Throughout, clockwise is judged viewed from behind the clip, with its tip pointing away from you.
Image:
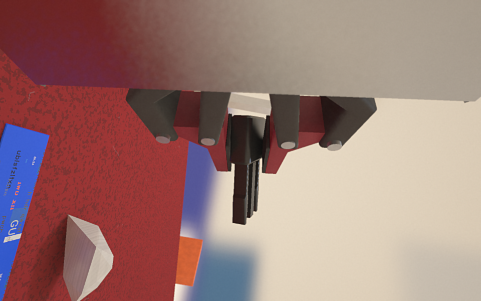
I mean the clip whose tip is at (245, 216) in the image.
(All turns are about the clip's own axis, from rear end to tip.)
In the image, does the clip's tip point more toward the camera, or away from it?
Away
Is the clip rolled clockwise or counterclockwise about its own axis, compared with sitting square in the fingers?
Clockwise
